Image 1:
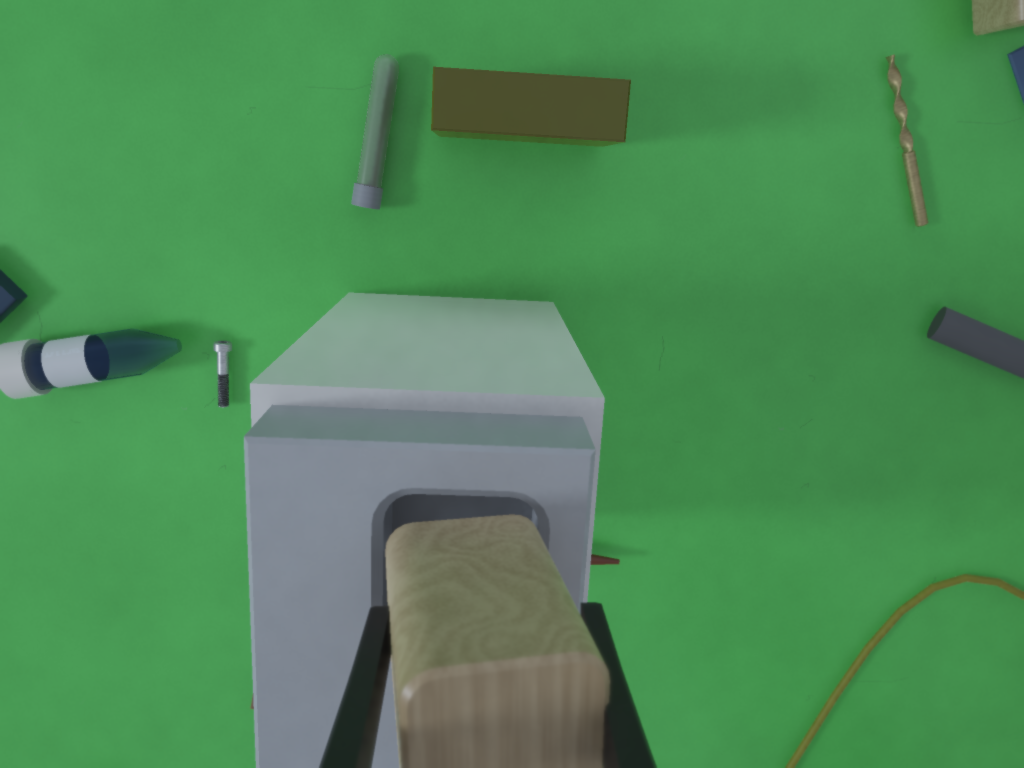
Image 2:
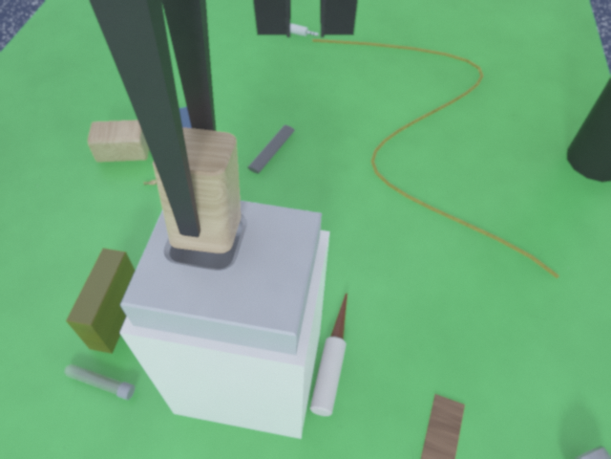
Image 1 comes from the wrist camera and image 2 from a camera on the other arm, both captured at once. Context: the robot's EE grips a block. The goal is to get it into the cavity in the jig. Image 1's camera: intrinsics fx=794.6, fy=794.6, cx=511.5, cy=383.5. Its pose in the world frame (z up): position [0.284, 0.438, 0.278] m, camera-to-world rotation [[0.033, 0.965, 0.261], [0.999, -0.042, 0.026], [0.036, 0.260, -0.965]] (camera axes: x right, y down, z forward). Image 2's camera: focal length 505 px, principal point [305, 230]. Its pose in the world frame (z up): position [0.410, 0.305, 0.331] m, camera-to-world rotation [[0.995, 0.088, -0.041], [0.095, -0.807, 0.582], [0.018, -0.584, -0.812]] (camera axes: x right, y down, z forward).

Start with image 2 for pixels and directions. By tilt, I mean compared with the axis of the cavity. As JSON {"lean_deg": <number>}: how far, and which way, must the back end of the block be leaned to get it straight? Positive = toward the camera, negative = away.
{"lean_deg": 8}
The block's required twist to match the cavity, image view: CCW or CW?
CW
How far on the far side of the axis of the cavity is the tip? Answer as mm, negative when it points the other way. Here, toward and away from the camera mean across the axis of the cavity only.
+1
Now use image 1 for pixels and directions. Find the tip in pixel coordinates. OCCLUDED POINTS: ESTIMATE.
[463, 585]
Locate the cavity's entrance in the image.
[459, 571]
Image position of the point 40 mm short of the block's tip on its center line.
[502, 735]
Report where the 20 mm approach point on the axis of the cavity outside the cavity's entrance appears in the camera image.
[456, 631]
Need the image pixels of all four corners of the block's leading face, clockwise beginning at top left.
[389, 526], [532, 515], [531, 639], [395, 654]
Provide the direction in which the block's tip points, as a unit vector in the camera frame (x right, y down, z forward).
[-0.19, -0.26, 0.95]
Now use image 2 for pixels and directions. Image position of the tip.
[206, 229]
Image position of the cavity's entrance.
[206, 236]
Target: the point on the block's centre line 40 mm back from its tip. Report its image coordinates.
[196, 156]
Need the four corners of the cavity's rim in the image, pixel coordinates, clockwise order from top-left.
[185, 206], [245, 216], [228, 268], [164, 257]
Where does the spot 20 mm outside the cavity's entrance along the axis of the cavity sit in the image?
[199, 208]
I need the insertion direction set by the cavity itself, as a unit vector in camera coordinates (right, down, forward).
[-0.02, 0.58, 0.81]
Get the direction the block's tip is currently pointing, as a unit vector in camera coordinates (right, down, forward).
[-0.05, 0.70, 0.71]
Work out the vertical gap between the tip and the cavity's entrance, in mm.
4 mm
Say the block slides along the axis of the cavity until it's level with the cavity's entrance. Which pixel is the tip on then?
[207, 235]
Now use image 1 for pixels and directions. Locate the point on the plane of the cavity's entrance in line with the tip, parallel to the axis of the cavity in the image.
[464, 573]
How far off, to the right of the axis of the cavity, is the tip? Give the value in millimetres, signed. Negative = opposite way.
+1
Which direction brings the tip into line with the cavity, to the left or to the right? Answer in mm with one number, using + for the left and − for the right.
+1
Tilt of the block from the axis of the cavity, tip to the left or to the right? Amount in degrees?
Left, 9°
